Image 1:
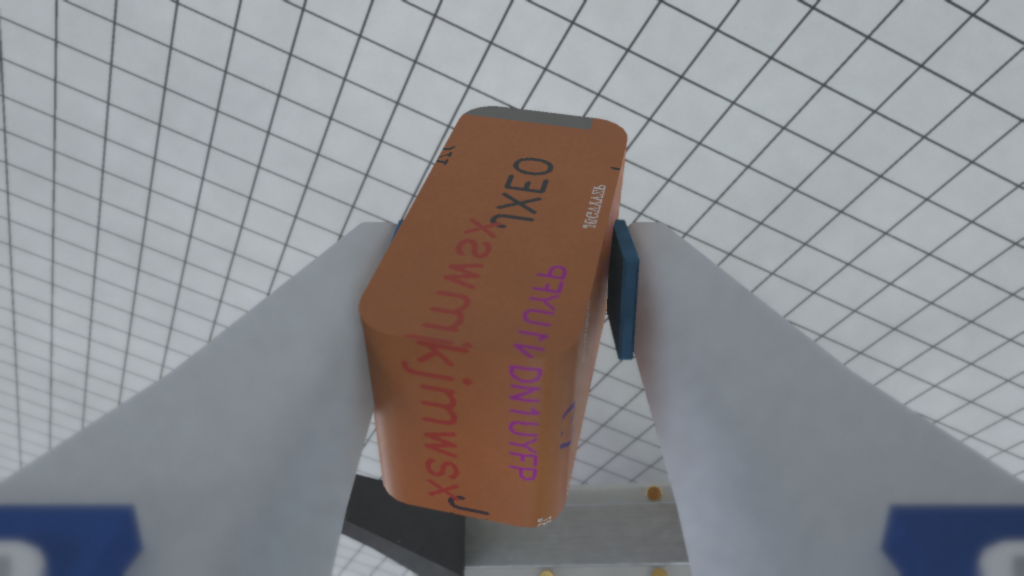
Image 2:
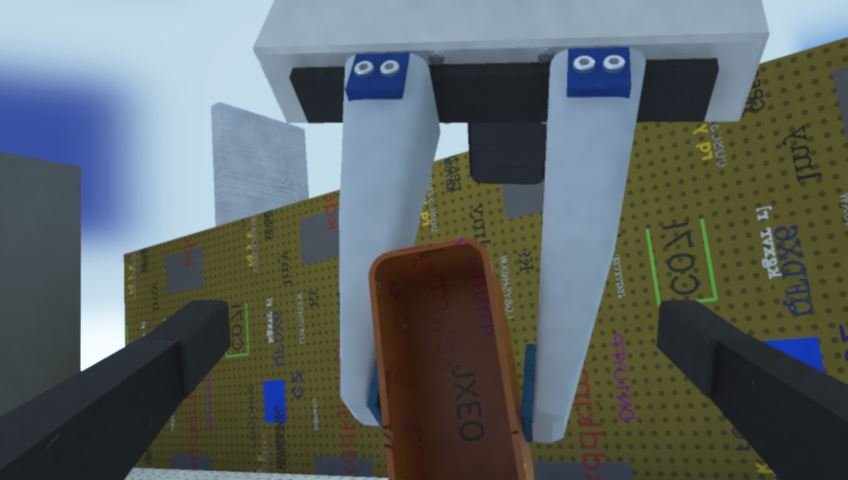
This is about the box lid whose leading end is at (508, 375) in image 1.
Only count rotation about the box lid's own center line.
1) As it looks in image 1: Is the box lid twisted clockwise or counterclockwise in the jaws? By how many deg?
13° clockwise
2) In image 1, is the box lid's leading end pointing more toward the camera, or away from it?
Away
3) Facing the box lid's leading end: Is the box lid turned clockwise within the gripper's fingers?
No
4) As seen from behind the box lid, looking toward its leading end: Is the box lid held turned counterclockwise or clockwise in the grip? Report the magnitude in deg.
13° clockwise
